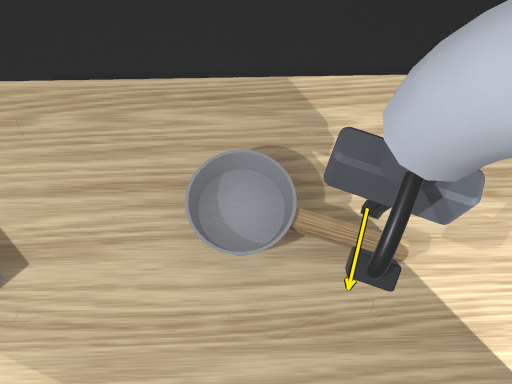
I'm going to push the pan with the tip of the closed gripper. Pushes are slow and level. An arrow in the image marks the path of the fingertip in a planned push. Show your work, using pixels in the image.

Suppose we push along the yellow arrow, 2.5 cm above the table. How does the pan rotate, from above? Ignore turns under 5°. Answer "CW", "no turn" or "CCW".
Center of mass: (252, 209)
Path: (367, 209) to (348, 288)
Looking along the push, its line passes 11.9 cm left of the center of mass.
Pushing on the left turns it clockwise.
Answer: CW
